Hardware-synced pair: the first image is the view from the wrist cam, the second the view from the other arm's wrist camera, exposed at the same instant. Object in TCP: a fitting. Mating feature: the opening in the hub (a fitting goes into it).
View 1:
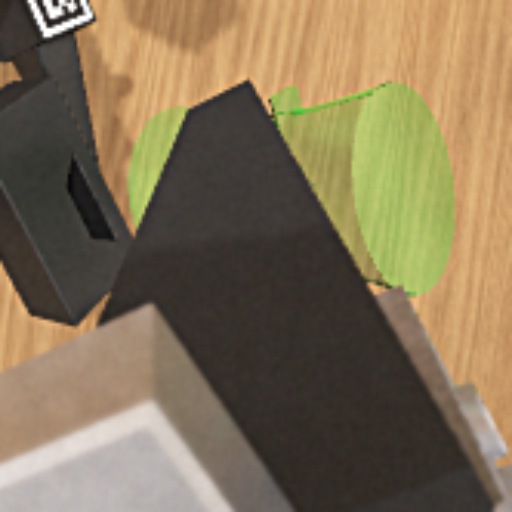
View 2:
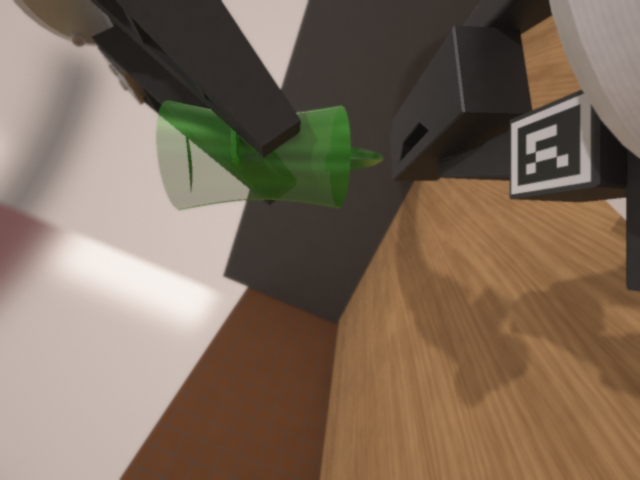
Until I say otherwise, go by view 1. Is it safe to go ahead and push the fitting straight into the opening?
No. Twist the fitting 12° counterclockwise, as seen from its back end. Move the fitting 4 mm down in the image and 5 mm toward the camera. Then guide it straight in.
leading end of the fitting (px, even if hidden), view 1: (142, 186)
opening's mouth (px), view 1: (88, 205)
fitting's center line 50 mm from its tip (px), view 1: (344, 186)
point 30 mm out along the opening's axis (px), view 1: (185, 211)
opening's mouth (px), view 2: (411, 140)
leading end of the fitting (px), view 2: (378, 159)
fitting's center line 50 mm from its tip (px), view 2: (217, 158)
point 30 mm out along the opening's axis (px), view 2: (321, 139)
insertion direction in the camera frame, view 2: [0.99, -0.02, 0.12]
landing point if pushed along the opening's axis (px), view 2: (413, 159)
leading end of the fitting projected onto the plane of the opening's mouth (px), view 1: (107, 185)
